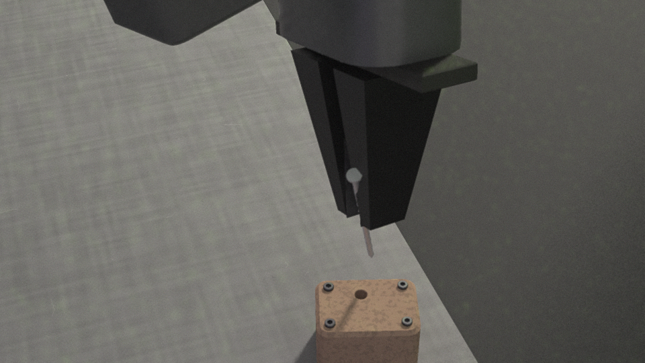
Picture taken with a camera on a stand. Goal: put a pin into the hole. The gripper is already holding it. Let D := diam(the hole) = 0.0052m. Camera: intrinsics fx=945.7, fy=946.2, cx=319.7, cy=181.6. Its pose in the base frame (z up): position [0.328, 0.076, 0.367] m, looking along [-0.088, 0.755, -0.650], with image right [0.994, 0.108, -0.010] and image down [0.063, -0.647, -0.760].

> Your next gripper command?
Swing the pin's top 6.2° right and 19.7° to the far side, pivoting on its tip. Shift the pin 4.0 mm left and 12.1 mm to the near side. Then slide it straight in.
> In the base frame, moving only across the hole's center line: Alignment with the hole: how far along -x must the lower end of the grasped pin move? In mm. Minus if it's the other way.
3.4
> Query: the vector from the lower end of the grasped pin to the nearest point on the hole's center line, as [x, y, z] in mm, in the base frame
[-3.4, -12.3, 0.0]
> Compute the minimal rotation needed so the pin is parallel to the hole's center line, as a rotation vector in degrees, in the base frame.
[-20, 5, 0]
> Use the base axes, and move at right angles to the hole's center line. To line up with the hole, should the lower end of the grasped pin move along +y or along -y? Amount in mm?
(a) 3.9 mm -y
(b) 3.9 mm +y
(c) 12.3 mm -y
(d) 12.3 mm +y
c
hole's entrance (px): (360,294)
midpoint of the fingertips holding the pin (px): (370,216)
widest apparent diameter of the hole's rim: 13 px
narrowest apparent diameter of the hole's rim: 9 px
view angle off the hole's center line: 42.7°
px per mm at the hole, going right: 2.5
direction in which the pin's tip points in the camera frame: [0.14, 0.50, 0.86]
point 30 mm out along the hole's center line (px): (362,241)
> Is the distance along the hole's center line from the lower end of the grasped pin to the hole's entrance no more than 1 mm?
no
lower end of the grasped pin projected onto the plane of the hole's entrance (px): (371,273)
